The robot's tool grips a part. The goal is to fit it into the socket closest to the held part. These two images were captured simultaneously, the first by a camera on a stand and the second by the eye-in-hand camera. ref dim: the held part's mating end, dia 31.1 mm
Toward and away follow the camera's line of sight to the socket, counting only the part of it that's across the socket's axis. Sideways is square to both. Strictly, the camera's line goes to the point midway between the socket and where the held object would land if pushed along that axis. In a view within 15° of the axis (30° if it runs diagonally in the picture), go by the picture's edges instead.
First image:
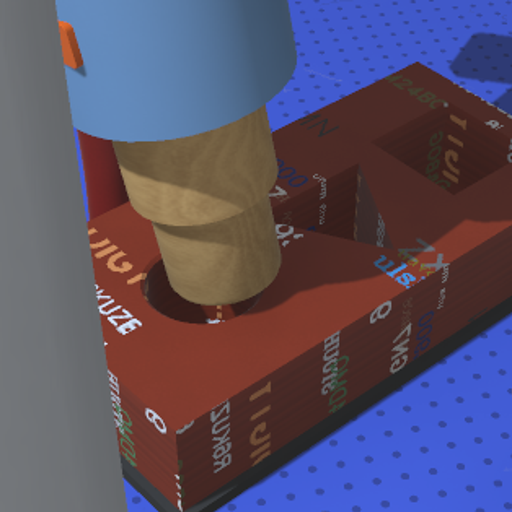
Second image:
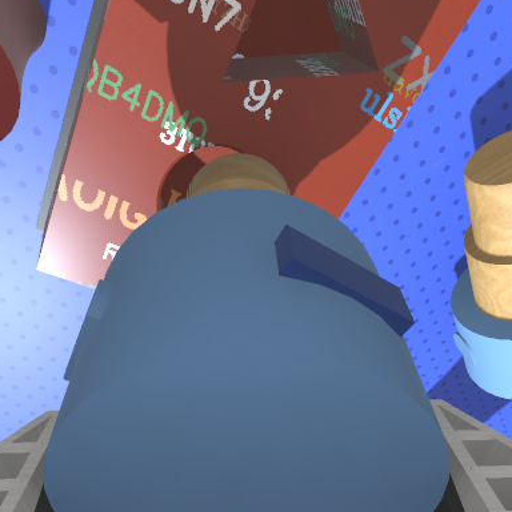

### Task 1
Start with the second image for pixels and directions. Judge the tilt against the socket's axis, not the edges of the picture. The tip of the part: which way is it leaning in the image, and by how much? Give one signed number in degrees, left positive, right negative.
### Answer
-9.9°
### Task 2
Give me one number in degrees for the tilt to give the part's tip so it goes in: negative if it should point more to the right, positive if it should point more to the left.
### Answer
+9.9°
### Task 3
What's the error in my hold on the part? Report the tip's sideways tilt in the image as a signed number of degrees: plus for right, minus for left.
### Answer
9.9°
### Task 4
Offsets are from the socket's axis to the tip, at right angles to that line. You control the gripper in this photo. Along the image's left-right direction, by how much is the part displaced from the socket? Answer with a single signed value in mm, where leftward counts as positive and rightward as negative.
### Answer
-6 mm
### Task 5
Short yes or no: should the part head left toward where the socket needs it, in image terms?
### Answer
Yes
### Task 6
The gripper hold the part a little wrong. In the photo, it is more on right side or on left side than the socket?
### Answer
Right side
